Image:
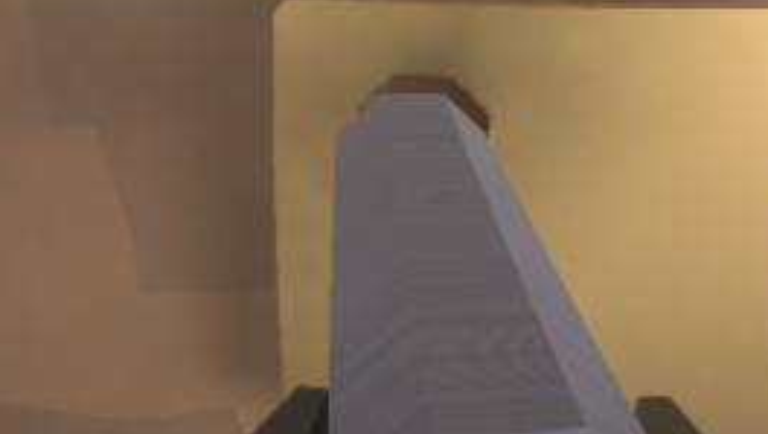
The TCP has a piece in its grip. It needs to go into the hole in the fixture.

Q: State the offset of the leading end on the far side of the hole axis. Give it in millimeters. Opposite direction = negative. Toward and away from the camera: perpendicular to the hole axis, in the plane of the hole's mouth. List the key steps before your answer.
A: Leading end at (410, 162), hole at (422, 141)
Gap along the axis ≈ 22.3 mm
Pushed straight in, it lands at (421, 128)
Its miss has a component of 12.0 px closer to the camera
Scale that way ≈ 4.82 px/mm
Offset = 12.0 / 4.82 = 2.5 mm
Answer: -2.5
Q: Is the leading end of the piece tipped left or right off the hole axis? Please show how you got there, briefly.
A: Leading end at (410, 162)
50 mm back along its center line: (438, 288)
If it were straight, that would be at (374, 285)
The difference has a component of 62.2 px right
At about 8.27 px/mm, that's 62.2 / 8.27 = 7.5 mm
Its tail end leans asin(7.5 / 50) = 9° that way, so its leading end points left
Answer: Left
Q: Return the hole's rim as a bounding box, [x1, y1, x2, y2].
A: [356, 76, 489, 203]
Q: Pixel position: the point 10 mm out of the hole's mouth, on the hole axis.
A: (418, 156)
